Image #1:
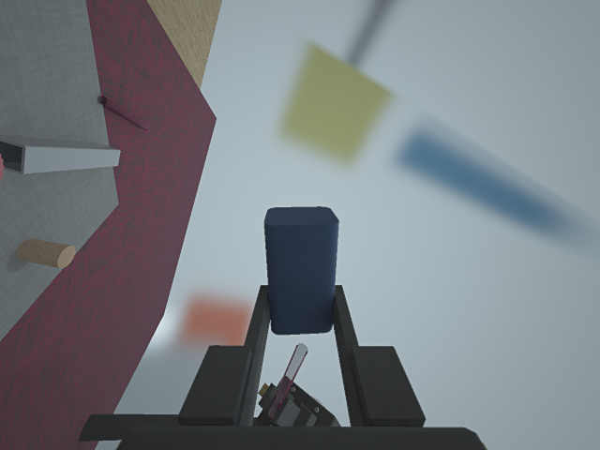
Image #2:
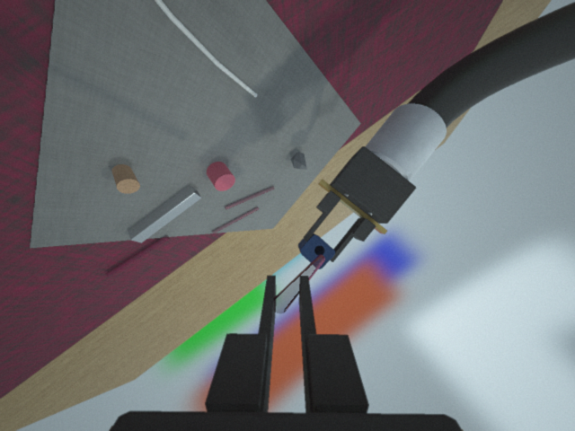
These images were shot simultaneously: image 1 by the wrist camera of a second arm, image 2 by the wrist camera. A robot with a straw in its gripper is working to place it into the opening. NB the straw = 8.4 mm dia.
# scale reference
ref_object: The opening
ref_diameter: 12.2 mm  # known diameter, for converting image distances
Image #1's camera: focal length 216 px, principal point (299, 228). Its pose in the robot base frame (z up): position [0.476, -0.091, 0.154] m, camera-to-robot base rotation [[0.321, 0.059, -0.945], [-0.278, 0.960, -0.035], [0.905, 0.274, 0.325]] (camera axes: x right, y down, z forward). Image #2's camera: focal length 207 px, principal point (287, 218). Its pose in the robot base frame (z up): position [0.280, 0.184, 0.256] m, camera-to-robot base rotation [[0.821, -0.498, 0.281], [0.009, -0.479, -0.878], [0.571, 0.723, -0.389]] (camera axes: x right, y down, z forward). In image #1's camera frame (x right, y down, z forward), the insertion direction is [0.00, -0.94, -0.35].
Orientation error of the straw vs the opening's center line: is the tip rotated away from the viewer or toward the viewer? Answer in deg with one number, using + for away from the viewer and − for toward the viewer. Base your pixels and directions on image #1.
-13

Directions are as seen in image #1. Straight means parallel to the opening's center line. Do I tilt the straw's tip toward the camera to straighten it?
No.

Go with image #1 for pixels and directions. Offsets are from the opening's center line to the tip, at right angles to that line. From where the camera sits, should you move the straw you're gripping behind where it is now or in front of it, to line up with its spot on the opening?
In front

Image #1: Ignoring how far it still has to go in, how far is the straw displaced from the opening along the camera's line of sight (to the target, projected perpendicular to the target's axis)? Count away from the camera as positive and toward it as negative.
+5.3 mm

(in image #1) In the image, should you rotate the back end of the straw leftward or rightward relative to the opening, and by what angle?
Rightward, 14°
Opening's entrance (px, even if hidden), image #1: (301, 317)
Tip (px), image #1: (301, 349)
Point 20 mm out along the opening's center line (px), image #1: (301, 343)
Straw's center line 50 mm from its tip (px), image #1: (286, 382)
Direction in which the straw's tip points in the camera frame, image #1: [0.23, -0.81, -0.54]
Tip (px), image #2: (320, 258)
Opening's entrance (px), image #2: (319, 250)
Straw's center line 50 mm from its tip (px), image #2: (310, 270)
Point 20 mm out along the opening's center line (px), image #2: (322, 253)
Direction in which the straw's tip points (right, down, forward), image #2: [0.33, -0.01, 0.95]
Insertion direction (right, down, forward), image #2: [0.00, 0.01, 1.00]
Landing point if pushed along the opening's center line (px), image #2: (316, 254)
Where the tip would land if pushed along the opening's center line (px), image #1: (301, 311)

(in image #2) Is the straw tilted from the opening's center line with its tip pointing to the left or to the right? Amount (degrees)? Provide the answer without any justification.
Right, 19 deg

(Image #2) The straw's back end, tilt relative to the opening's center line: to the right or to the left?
Left

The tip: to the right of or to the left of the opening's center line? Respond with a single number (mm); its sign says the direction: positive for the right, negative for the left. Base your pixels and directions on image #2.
-3.4
